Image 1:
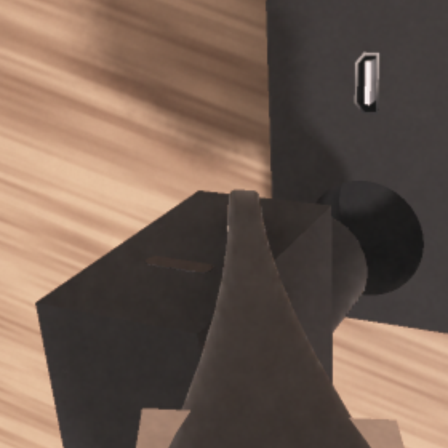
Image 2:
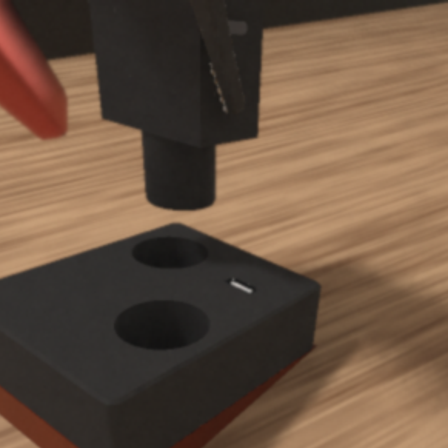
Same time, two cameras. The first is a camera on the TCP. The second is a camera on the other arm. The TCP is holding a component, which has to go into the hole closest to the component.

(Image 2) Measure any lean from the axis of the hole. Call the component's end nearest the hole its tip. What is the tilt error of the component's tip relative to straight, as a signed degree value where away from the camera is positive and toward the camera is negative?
-2°
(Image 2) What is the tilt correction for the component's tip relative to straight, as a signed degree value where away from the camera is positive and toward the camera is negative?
+2°
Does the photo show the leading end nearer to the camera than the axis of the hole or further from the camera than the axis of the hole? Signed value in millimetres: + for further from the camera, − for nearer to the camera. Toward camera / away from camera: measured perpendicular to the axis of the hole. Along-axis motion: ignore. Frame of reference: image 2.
+3
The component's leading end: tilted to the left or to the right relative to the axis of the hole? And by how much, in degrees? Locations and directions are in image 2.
0°
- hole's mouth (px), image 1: [363, 239]
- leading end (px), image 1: [314, 263]
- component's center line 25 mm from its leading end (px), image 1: [276, 303]
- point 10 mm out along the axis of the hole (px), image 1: [352, 252]
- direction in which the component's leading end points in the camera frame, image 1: [0.43, -0.45, 0.78]
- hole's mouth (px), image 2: [170, 251]
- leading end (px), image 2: [181, 200]
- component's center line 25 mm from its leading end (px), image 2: [179, 140]
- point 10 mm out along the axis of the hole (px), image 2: [169, 231]
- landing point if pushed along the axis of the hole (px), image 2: [182, 249]
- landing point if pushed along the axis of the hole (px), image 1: [342, 233]
